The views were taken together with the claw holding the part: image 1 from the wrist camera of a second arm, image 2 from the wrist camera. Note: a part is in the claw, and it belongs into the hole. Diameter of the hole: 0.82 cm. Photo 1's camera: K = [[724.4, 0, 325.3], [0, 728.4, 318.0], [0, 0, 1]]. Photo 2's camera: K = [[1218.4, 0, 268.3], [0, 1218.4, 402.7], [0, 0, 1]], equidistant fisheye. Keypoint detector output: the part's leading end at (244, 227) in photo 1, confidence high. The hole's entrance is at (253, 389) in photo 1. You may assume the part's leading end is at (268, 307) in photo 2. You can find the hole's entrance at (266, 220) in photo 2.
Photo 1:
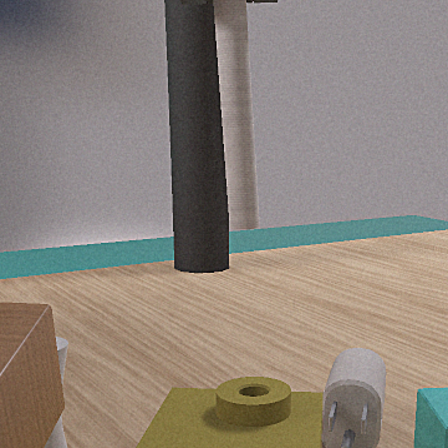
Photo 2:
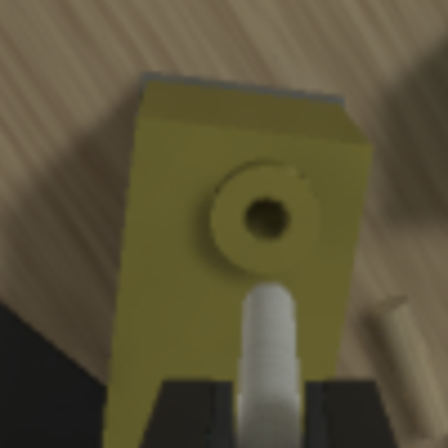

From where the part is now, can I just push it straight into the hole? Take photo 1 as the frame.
No. Swing the part's back end 4 deg right, pivoting on its tip. Shift the part 2.2 mm right and 2.2 mm to the far side. Then guide it straight in.
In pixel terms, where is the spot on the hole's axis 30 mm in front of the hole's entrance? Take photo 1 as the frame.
(253, 282)
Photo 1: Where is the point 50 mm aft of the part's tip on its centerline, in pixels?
(230, 13)
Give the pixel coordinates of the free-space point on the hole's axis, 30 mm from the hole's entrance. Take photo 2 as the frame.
(277, 265)
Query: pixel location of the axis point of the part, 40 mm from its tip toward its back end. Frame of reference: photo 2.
(268, 412)
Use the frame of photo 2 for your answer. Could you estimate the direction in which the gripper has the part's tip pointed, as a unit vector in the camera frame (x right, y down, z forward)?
[0.00, -0.39, 0.92]
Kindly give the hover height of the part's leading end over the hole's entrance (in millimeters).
44.8 mm
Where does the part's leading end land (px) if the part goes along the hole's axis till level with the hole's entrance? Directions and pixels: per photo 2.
(253, 231)
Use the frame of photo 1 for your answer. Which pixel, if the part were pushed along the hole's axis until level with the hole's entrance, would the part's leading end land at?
(245, 393)
